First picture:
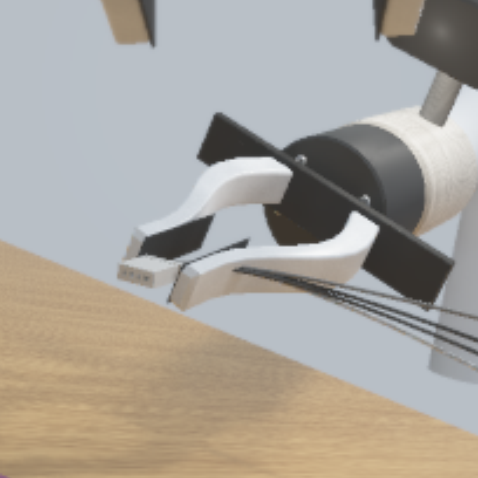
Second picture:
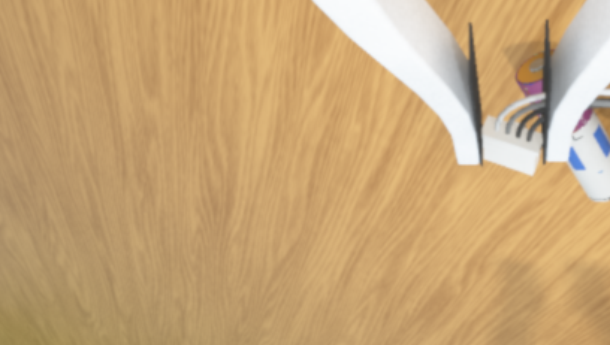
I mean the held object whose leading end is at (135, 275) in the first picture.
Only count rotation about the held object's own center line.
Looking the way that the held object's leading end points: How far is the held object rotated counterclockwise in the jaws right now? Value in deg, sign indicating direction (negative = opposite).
-22
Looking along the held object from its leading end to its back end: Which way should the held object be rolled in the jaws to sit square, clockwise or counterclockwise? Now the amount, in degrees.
22° clockwise
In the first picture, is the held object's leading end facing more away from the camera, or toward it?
Toward
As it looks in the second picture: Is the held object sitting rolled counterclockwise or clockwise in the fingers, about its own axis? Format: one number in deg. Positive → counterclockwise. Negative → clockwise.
-22
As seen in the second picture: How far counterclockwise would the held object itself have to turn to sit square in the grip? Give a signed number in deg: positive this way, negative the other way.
+22
